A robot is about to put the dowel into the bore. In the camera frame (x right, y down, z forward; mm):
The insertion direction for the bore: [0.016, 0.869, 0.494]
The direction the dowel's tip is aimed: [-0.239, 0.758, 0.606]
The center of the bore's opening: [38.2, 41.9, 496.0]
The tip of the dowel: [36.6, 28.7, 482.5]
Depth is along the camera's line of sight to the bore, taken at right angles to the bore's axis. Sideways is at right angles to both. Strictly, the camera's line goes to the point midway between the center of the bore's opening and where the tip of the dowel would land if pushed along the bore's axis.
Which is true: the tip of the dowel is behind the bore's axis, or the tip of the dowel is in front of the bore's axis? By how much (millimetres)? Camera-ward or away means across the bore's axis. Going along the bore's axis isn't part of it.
in front, 5 mm
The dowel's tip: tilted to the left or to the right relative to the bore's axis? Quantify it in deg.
left, 15 degrees
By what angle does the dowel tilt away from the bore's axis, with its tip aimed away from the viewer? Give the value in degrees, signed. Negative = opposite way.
8
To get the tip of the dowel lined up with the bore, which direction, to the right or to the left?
right
